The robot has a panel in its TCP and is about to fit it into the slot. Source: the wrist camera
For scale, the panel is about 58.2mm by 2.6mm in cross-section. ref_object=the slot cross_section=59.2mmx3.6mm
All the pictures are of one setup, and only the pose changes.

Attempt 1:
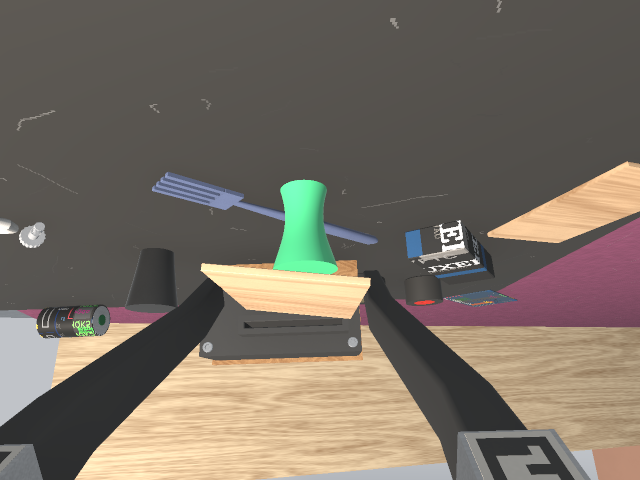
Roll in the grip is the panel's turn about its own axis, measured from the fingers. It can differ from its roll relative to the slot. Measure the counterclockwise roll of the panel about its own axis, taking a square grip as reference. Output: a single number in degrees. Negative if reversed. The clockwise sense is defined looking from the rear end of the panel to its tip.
-7
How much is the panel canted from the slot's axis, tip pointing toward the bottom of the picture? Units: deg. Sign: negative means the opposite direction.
-2
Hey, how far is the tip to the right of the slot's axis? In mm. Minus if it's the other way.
5.1
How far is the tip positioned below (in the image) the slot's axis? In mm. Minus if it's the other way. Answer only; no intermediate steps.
-3.0
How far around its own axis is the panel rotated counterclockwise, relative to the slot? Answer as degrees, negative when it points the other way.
-7
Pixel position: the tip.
(298, 311)
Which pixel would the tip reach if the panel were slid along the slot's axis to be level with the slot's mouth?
(301, 318)

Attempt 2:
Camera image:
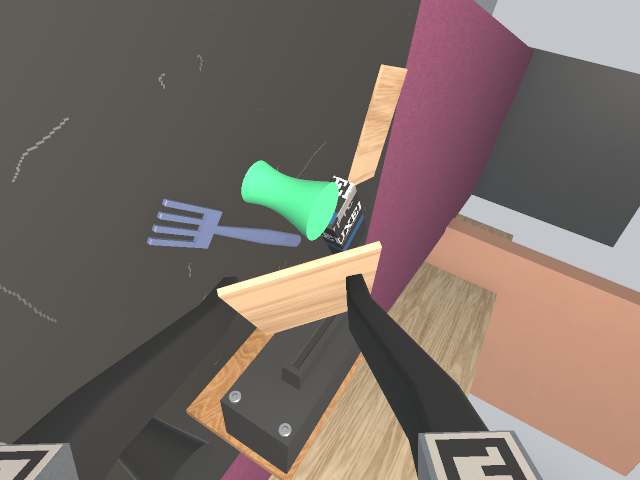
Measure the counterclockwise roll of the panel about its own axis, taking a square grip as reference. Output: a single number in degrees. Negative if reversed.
15
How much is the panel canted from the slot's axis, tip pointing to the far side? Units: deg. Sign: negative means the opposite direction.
26
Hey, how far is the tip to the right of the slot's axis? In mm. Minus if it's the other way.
-4.3
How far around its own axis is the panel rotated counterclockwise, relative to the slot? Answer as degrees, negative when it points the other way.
-43
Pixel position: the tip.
(317, 317)
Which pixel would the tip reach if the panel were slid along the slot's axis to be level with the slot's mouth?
(316, 325)

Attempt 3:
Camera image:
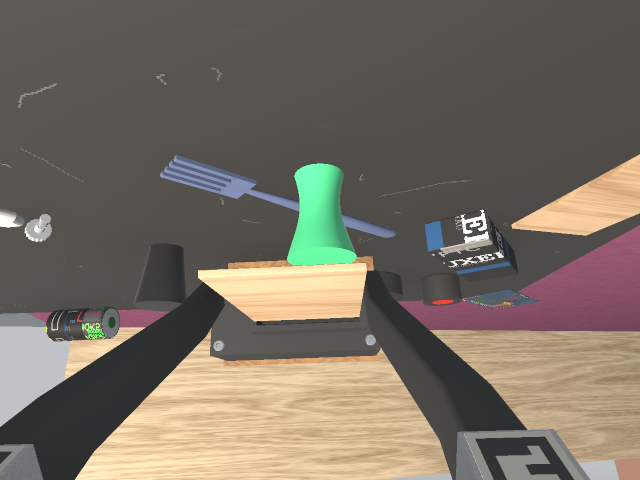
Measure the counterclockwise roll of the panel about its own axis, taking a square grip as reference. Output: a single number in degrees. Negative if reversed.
0
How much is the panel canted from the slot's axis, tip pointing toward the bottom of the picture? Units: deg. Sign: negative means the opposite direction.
0
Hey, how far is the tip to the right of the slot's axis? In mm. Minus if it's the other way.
0.1
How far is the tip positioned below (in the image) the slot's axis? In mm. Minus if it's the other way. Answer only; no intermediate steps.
0.2
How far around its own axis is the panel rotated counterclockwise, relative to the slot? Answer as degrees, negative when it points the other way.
0
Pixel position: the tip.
(306, 316)
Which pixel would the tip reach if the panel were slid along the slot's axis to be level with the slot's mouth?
(308, 319)

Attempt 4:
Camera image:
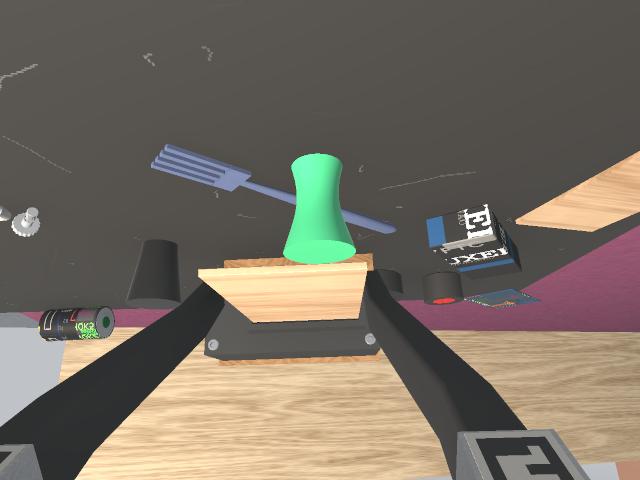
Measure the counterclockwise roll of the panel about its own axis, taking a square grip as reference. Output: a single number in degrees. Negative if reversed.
0
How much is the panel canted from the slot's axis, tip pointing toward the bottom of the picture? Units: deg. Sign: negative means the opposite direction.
0
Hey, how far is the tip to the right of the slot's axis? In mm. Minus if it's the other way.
0.2
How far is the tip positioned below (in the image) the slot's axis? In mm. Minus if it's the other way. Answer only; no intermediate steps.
0.4
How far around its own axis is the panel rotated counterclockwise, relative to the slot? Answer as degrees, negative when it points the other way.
0
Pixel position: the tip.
(305, 318)
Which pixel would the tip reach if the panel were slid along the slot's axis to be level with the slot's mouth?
(305, 318)

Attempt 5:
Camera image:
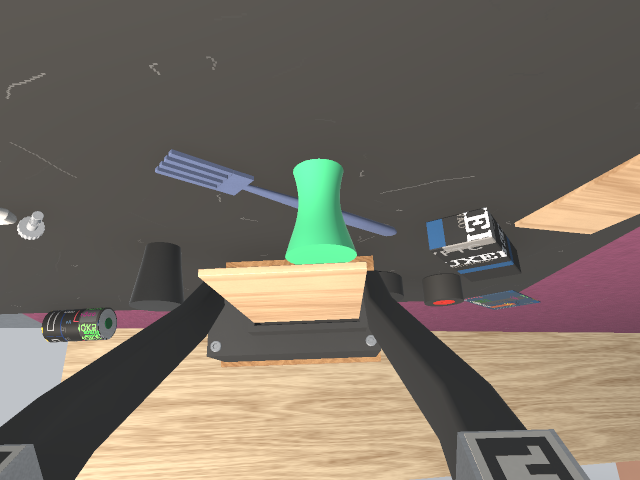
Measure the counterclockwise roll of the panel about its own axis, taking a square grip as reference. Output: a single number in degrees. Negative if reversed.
0
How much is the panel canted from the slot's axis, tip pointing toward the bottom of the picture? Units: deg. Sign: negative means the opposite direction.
0
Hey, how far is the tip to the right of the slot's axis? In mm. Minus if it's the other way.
0.0
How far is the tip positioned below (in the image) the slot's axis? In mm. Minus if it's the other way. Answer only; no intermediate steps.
0.0
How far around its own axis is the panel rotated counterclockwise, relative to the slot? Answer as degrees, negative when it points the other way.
0
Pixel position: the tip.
(306, 318)
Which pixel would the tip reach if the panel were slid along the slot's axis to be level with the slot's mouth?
(306, 319)
